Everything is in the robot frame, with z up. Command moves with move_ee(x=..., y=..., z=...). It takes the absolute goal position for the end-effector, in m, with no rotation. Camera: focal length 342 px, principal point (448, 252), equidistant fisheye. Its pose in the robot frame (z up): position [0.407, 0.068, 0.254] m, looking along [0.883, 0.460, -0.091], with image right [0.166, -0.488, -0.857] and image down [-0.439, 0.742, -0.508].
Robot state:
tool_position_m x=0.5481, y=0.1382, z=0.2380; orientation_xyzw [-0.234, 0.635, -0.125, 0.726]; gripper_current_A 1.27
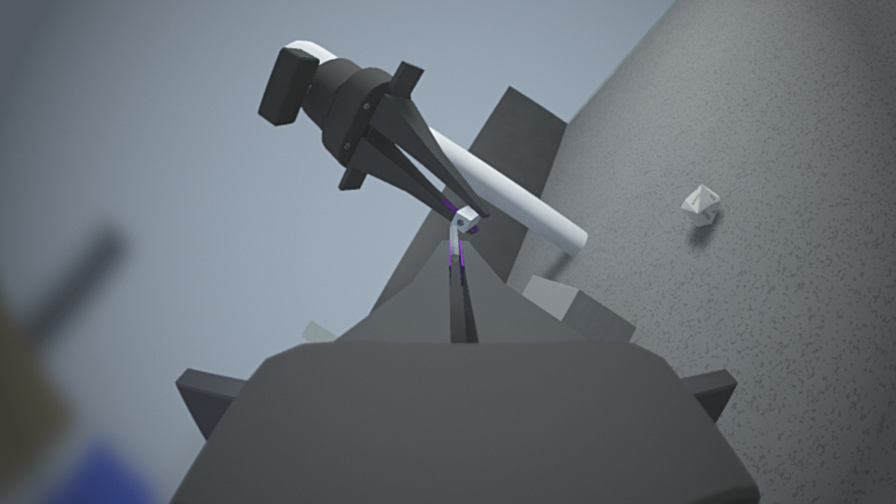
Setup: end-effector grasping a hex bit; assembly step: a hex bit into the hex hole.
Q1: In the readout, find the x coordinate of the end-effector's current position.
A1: 0.5481
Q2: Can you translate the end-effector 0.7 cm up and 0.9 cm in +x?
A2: move_ee(x=0.5571, y=0.1382, z=0.2450)
